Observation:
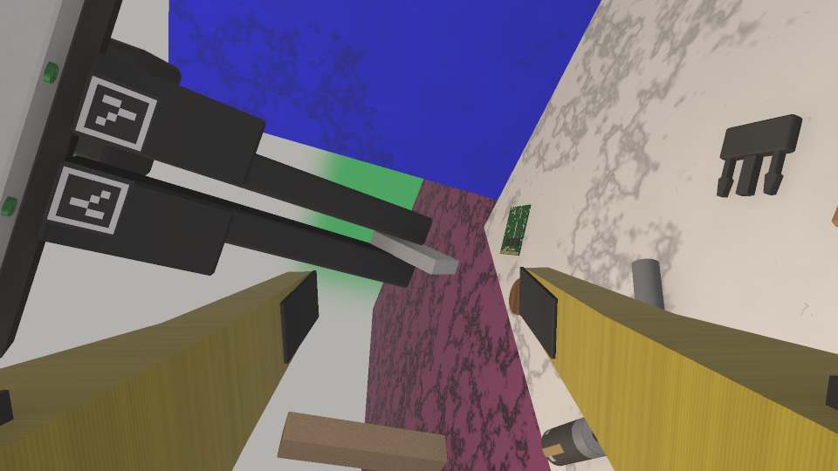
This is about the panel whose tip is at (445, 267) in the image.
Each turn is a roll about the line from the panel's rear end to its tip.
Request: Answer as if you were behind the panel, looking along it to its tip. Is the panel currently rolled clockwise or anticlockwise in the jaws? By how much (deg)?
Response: Clockwise, 7°
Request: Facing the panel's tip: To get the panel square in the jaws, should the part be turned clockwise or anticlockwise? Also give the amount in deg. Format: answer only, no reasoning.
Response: Clockwise, 7°
